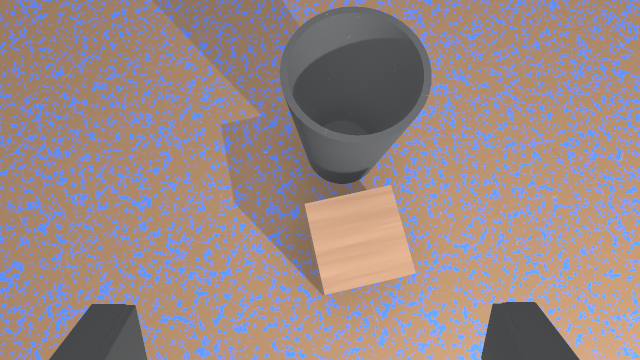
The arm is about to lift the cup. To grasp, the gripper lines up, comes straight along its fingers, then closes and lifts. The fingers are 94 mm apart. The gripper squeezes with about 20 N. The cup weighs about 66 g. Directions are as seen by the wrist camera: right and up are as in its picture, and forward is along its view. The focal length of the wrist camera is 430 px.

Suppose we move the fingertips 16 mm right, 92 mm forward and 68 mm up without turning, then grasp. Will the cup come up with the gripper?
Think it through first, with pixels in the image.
Open fingertips: (252, 125) and (446, 125)
Their height above the table: 90 mm
Way in: clear.
The fingers overlap it by 24 mm from their tips.
Width at the pads: 60 mm
Once gripped, the pads press on it about 20° from head-on.
Weight: about 66 g
Center of mass: (347, 120)
The pads can hold that.
Answer: Yes
